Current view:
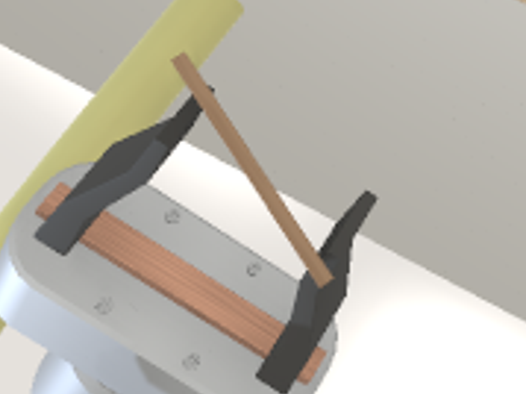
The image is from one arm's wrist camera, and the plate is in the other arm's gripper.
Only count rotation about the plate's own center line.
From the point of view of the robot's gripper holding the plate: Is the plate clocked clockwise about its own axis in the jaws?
no
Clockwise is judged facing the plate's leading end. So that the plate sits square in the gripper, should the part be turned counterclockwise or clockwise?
counterclockwise
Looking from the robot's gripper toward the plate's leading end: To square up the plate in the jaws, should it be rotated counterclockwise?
no
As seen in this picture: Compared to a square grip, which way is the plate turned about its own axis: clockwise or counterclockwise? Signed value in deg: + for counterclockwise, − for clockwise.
-21
